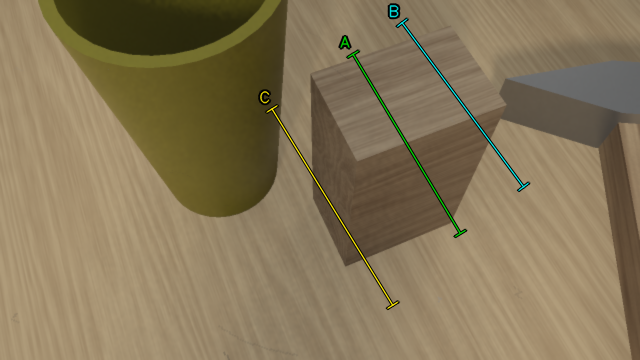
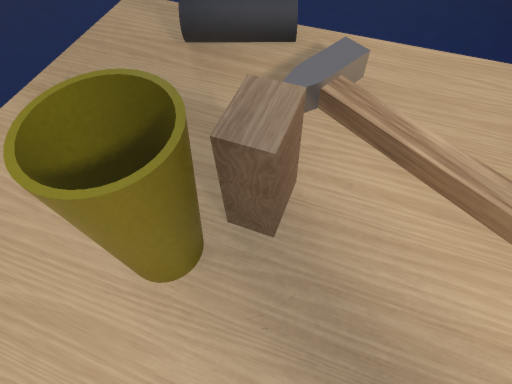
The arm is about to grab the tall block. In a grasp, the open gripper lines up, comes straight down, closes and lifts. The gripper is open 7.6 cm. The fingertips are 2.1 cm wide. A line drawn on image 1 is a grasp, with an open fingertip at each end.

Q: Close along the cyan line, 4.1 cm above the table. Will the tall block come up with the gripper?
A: No.
